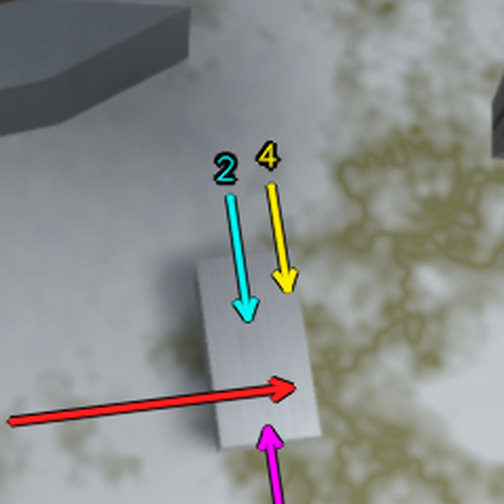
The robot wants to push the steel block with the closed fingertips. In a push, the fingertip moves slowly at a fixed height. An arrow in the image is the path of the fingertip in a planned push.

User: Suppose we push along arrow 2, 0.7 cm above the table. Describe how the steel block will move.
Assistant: It slides along with almost no turn.
